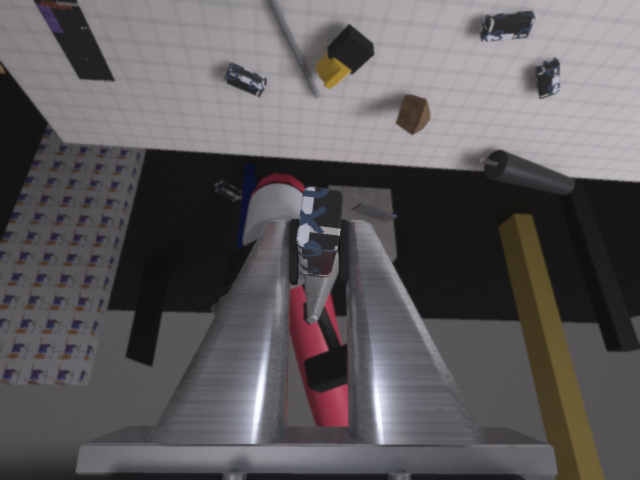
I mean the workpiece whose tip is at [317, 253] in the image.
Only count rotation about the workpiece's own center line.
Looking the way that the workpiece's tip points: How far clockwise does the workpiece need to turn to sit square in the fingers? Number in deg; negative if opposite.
-6
